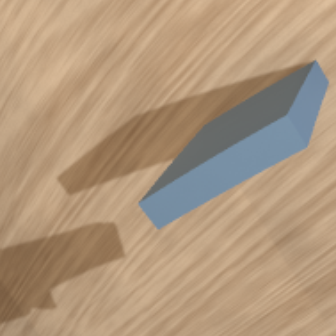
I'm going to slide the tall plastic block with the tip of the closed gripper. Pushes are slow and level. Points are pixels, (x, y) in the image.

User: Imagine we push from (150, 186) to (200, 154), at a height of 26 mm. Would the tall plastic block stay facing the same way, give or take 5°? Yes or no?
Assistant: Yes
